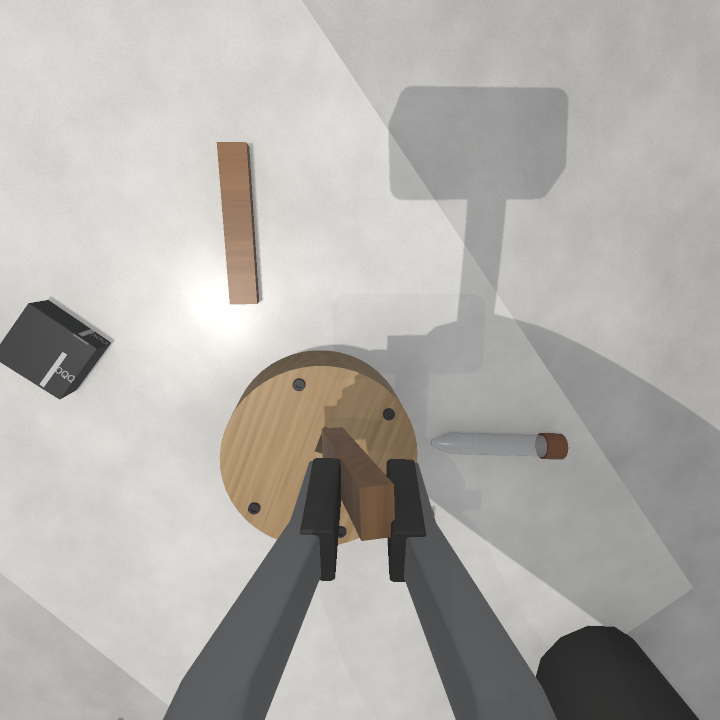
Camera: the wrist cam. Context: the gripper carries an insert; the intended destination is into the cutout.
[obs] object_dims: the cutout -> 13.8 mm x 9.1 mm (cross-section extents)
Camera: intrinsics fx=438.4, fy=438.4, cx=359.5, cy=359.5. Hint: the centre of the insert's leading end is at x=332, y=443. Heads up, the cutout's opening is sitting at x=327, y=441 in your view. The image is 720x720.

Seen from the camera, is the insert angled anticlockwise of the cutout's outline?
Yes

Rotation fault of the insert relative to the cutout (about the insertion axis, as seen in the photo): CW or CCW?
CCW

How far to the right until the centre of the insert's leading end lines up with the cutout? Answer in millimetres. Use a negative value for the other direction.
-2.0

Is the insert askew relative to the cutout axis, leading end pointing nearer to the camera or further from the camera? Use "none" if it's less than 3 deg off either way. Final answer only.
further

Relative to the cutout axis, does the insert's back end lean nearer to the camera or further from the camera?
nearer

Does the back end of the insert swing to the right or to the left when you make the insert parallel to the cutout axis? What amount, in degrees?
left, 7 deg

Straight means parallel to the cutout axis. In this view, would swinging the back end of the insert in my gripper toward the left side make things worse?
No

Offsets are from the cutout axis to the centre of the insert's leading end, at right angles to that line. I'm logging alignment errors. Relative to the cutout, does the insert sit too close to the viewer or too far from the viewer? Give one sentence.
It sits too close to the viewer.

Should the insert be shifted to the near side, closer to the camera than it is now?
No

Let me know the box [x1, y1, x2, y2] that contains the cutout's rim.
[314, 426, 341, 456]

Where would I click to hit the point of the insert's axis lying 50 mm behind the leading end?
x=357, y=481

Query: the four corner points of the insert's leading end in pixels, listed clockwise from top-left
x=321, y=428, x=342, y=427, x=343, y=458, x=322, y=460

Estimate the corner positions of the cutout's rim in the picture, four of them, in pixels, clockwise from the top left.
x=323, y=426, x=341, y=432, x=331, y=456, x=314, y=451

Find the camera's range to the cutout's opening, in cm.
22.0 cm

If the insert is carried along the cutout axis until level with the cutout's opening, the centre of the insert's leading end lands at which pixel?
x=330, y=418
